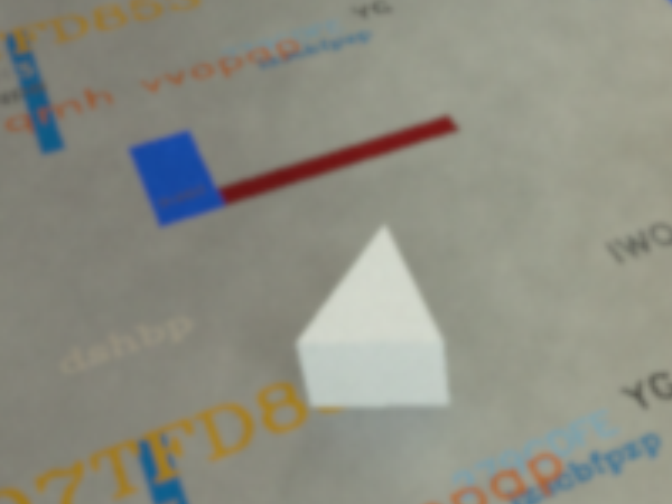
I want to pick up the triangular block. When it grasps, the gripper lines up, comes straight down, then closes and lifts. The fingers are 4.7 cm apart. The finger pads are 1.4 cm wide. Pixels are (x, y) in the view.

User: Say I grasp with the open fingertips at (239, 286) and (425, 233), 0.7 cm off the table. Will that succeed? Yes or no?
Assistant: No
